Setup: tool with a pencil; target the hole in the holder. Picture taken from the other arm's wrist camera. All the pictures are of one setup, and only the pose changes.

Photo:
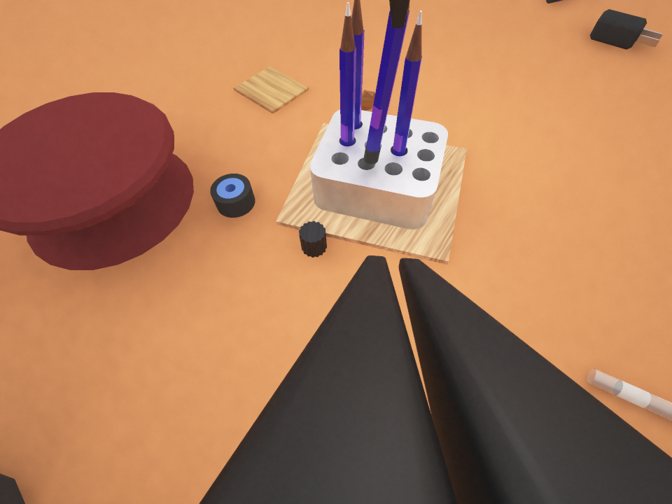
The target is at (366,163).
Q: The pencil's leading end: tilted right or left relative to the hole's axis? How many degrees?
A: left, 5 deg
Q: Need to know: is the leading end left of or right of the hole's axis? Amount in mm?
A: right, 2.5 mm
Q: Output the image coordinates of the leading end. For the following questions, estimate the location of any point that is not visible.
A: (370,159)
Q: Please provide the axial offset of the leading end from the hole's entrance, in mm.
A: 3.7 mm

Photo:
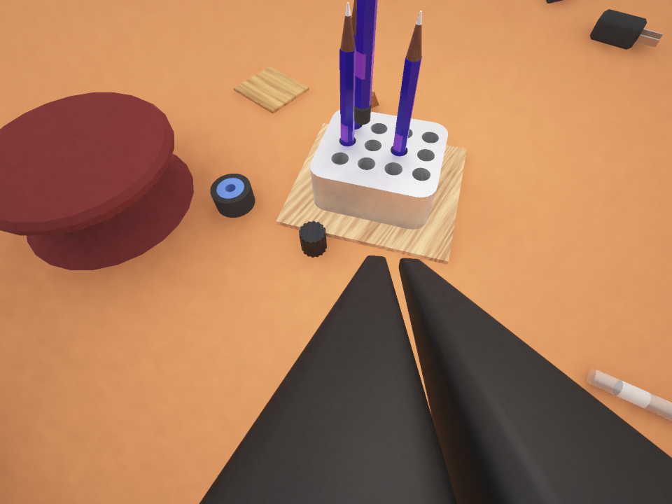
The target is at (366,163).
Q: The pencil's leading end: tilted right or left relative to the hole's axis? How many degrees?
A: 0 deg
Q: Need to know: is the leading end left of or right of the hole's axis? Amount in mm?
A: left, 3.9 mm
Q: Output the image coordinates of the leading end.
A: (362,120)
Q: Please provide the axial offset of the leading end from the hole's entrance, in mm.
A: 30.0 mm

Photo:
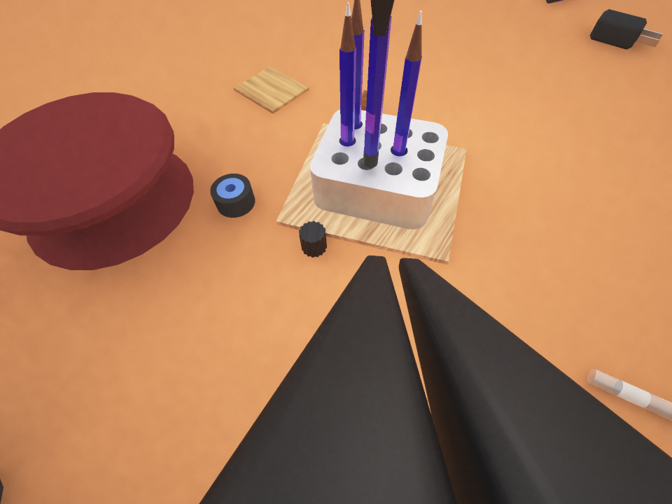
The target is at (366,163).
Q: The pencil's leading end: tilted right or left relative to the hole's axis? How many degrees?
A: 0 deg
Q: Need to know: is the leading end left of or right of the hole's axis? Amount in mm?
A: right, 2.4 mm
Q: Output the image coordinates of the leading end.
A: (370,163)
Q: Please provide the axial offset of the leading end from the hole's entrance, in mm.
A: 1.9 mm

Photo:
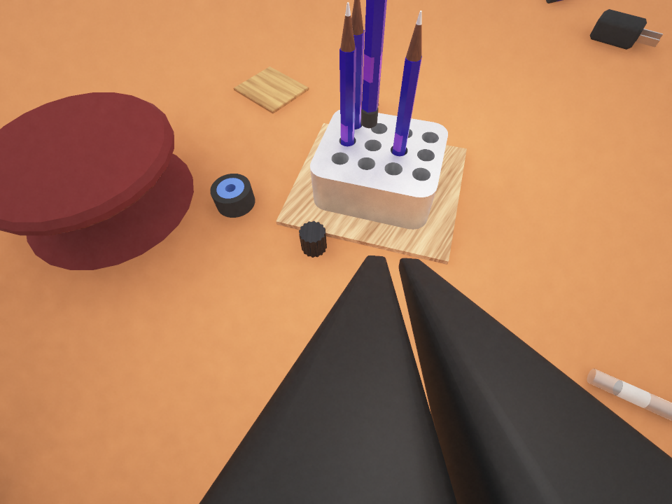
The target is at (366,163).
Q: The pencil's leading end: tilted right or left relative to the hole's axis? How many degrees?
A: 0 deg
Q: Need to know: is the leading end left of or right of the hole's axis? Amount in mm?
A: 0.0 mm
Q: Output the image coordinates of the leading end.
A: (368,124)
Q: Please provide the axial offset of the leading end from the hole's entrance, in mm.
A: 29.9 mm

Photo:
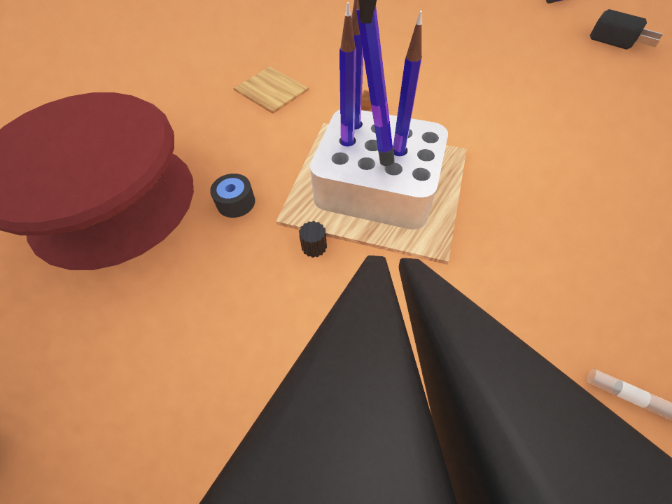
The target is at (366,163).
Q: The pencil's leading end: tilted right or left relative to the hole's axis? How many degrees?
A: right, 12 deg
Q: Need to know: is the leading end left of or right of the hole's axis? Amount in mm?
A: right, 13.0 mm
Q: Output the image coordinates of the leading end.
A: (387,162)
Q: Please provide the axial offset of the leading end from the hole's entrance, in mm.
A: 1.0 mm
